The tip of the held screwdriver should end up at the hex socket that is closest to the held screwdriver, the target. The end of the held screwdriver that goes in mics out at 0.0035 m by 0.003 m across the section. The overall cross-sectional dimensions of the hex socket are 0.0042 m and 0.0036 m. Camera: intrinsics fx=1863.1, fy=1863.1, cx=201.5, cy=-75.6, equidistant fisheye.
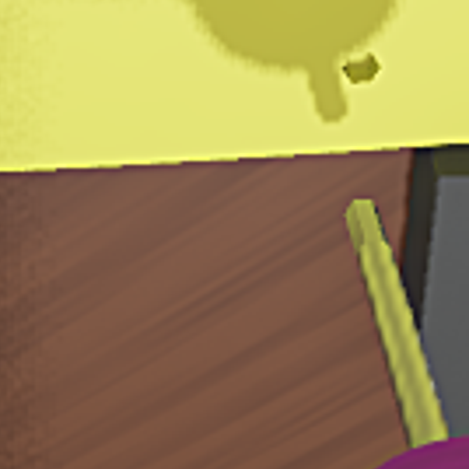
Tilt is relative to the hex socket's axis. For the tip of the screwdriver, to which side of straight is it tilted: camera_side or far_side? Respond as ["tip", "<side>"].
["tip", "far_side"]
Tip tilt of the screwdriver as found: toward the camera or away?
As found, the tip is tilted 8° away from the camera.
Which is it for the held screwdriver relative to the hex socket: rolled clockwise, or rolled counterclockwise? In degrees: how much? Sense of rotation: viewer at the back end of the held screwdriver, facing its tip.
Can't tell exactly from this view: probably between 9° clockwise and 20° counterclockwise. I'd look again from closer, or from another side.
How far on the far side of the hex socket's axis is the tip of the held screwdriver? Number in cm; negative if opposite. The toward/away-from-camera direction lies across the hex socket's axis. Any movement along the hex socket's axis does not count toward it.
0.63
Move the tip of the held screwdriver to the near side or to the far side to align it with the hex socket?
near side
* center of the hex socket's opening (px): (361, 68)
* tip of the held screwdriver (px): (361, 212)
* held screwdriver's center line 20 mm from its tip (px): (389, 305)
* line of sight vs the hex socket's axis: 30°
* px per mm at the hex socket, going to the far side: 8.2
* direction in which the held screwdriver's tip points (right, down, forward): [-0.04, -0.28, 0.96]
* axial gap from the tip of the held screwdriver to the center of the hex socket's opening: 1.72 cm
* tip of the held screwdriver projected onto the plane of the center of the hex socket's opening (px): (341, 125)
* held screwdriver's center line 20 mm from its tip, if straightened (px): (390, 331)
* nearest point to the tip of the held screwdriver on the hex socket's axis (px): (384, 151)
